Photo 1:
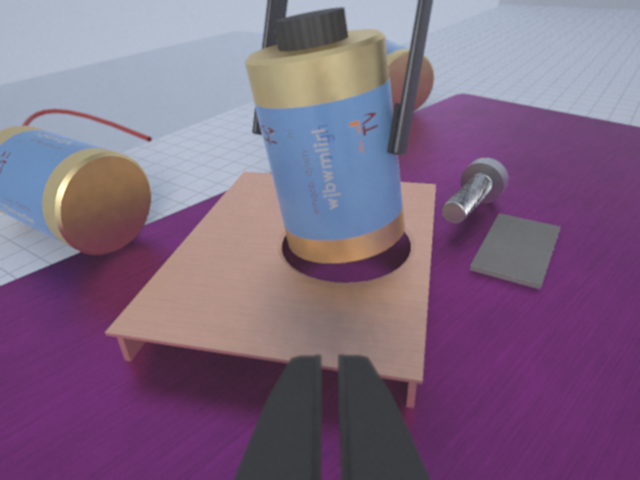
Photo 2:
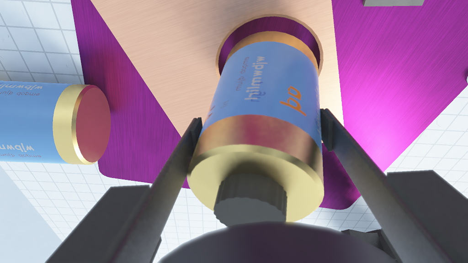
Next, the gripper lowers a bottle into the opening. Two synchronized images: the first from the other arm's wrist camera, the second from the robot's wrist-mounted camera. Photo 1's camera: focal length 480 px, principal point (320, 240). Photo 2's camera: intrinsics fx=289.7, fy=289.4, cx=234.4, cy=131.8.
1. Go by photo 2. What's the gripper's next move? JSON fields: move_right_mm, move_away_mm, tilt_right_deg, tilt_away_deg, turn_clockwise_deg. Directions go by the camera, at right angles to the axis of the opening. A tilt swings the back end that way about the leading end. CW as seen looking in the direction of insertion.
{"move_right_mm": -0.8, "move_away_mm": -1.4, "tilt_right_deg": 9, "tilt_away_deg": 0, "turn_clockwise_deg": 0}

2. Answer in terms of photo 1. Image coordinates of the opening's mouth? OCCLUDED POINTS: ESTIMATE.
(345, 242)

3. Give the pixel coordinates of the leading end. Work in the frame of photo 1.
(346, 234)

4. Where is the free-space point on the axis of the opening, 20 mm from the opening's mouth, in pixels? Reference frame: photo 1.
(345, 210)

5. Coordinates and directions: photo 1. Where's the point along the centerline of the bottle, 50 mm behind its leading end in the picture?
(331, 147)

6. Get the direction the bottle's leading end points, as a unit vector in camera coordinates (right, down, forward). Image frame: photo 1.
[0.18, 0.86, 0.48]

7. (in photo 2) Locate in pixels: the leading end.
(270, 73)

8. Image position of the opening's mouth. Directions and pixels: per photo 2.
(268, 66)

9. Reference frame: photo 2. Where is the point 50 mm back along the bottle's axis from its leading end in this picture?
(263, 121)

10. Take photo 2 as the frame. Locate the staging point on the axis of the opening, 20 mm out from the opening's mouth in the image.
(270, 83)

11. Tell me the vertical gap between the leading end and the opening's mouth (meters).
0.0060 m

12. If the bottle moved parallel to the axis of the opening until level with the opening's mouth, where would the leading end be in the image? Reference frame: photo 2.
(269, 68)

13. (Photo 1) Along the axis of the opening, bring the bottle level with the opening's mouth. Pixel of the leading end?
(346, 243)

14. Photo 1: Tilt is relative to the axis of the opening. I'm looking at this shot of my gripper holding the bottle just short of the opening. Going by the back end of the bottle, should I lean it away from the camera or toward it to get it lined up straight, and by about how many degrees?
Toward the camera, 3°

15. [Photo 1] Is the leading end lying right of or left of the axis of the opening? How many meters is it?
right, 0.0003 m

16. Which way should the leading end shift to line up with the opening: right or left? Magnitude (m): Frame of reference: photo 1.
left, 0.0003 m

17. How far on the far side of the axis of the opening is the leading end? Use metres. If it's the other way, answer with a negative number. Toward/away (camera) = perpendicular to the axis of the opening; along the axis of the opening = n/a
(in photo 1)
-0.0015
